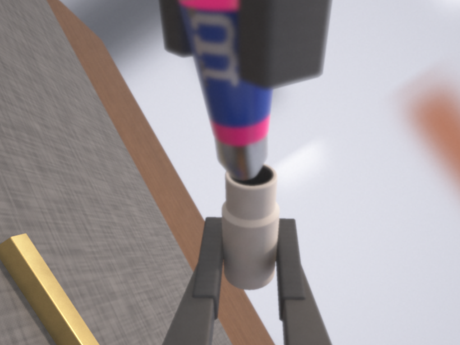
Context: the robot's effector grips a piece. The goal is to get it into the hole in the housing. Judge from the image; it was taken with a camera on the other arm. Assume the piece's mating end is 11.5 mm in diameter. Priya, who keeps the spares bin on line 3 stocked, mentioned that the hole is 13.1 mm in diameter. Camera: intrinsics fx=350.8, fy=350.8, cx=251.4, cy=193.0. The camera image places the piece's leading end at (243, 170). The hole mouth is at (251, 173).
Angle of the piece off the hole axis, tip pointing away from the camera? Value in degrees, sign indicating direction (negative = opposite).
8.1
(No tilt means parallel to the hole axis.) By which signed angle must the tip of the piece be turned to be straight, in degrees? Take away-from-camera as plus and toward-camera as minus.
-8.1°
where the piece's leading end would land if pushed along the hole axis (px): (243, 223)
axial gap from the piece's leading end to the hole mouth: 16 mm
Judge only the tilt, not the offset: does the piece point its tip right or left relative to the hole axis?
right
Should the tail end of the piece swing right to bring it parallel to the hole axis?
yes
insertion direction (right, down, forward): [-0.02, 0.82, 0.57]
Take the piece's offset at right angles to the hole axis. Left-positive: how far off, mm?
2 mm
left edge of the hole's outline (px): (230, 173)
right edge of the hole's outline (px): (271, 174)
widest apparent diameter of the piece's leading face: 29 px
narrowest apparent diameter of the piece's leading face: 18 px
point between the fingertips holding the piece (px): (235, 62)
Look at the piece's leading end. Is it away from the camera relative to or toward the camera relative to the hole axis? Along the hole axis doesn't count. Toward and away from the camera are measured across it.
toward
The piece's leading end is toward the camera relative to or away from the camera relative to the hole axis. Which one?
toward
